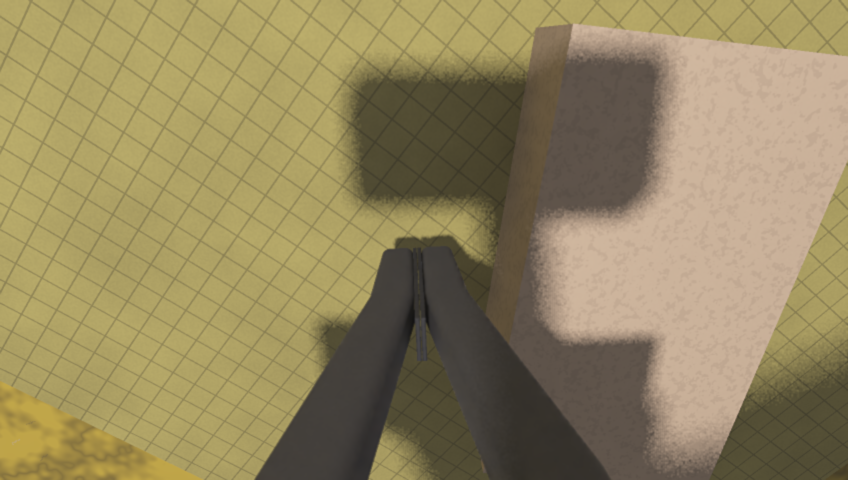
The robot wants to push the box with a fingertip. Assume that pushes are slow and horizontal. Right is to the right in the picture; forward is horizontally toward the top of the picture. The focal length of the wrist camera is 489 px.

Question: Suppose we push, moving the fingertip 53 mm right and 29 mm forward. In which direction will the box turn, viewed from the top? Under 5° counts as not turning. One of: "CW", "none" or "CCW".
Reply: CW

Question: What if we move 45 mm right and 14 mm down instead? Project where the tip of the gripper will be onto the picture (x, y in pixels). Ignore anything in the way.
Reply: (555, 244)

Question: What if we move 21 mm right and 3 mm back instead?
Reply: (488, 272)

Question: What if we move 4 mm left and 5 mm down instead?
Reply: (404, 257)
